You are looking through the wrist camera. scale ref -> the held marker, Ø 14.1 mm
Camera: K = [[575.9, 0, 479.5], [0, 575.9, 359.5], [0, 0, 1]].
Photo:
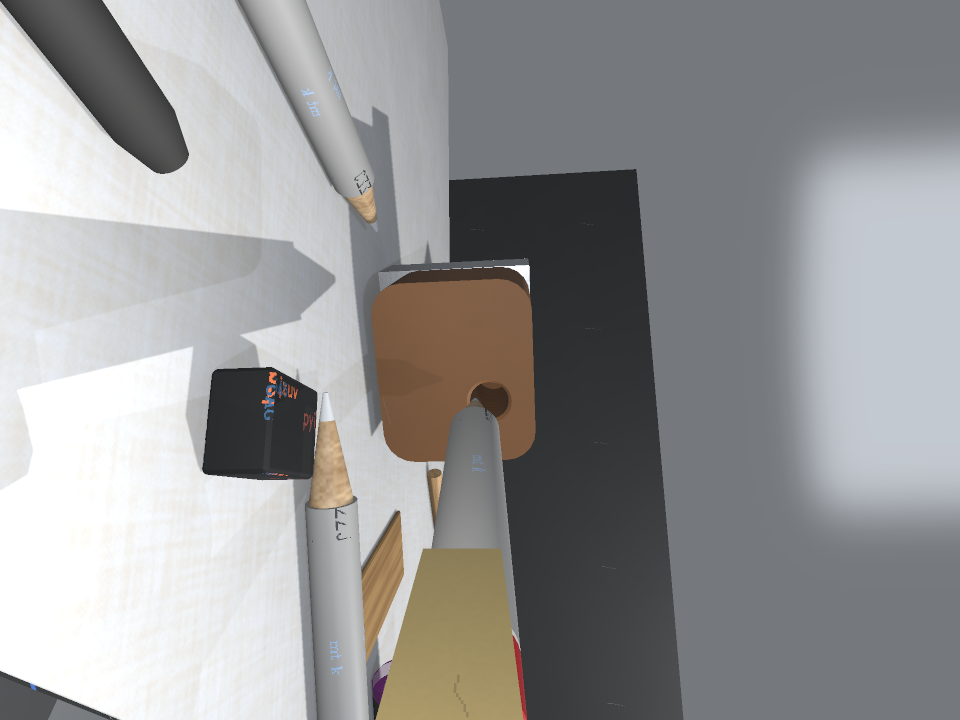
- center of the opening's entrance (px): (489, 401)
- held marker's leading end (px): (475, 399)
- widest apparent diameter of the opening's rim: 39 px
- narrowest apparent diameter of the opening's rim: 36 px
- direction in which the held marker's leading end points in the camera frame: [0.00, -0.22, 0.98]
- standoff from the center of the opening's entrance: 25.3 mm
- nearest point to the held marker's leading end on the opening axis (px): (485, 426)
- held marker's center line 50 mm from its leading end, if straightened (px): (461, 465)
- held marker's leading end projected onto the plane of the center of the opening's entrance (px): (480, 377)
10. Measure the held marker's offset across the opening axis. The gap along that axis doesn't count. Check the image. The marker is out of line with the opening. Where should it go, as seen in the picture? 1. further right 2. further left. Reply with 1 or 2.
1
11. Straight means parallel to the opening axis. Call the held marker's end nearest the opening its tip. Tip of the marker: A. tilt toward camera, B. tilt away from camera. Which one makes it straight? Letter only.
A
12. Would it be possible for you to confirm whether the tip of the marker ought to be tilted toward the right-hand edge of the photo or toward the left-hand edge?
It ought to be tilted toward the right-hand edge.
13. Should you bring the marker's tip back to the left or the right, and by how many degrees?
The right, 3°
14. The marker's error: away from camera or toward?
Toward the camera.
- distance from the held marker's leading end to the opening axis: 10.2 mm
